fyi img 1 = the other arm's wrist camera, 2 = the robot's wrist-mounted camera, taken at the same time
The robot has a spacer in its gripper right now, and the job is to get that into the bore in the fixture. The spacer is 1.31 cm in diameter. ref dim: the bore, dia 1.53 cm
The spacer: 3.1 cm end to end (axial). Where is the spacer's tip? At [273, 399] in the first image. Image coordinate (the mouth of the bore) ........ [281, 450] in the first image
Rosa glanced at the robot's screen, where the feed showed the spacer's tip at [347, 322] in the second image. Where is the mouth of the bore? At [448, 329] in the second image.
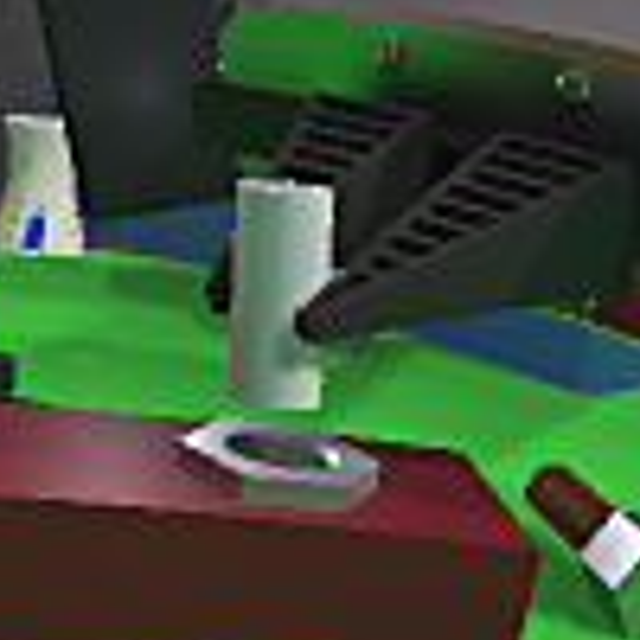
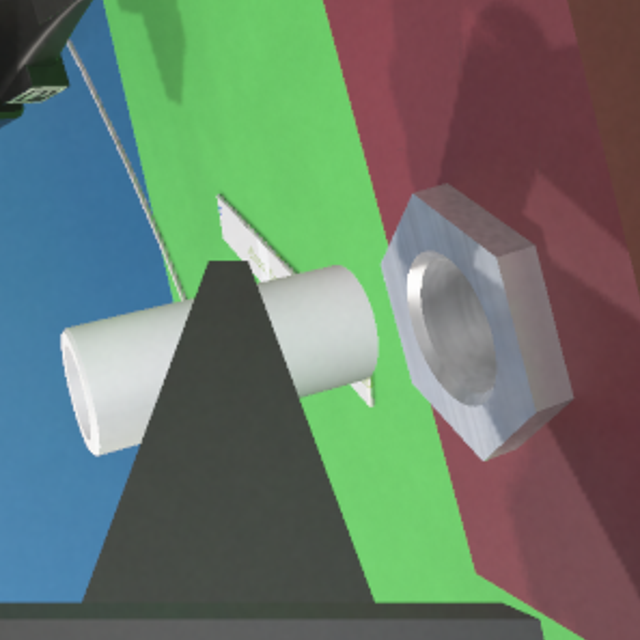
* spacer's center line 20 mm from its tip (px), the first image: [281, 260]
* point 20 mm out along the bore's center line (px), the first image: [300, 319]
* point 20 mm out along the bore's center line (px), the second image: [278, 385]
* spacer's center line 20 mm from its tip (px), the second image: [177, 366]
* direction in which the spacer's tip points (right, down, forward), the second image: [0.93, -0.22, 0.31]
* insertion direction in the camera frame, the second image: [0.93, -0.28, 0.23]
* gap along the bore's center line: 9.0 mm
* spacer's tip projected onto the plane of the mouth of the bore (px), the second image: [419, 299]
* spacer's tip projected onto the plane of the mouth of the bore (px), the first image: [265, 458]

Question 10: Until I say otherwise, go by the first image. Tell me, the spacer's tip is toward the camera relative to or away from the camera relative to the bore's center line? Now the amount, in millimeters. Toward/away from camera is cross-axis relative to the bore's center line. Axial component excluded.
5.6 mm toward

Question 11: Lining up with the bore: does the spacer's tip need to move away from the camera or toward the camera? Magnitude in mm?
5.6 mm away

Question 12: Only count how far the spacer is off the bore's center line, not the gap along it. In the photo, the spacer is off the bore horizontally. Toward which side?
The left side

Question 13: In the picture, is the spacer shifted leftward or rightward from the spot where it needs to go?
It's shifted leftward.

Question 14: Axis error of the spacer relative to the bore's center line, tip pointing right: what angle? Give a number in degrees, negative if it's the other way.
+4

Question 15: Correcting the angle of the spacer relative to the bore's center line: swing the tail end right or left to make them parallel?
right

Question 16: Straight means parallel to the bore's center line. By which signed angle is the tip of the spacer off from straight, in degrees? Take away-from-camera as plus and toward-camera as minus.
-4°
